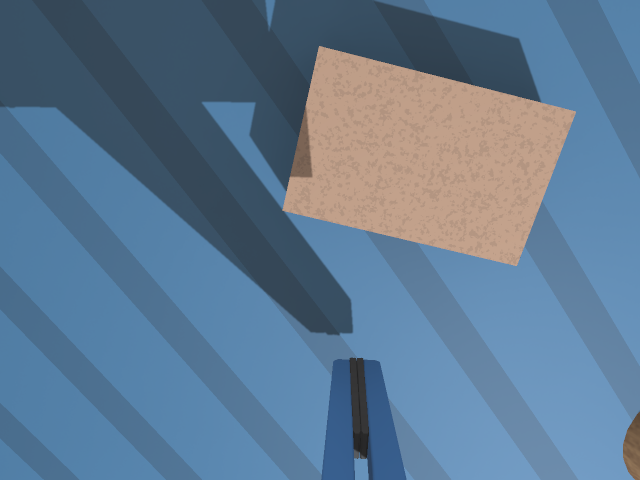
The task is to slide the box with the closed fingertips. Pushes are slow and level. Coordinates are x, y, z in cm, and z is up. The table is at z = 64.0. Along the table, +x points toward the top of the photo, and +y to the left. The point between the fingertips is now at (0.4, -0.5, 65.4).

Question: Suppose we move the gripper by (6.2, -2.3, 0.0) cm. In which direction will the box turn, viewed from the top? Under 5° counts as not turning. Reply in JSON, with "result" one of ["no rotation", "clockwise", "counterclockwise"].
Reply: {"result": "counterclockwise"}
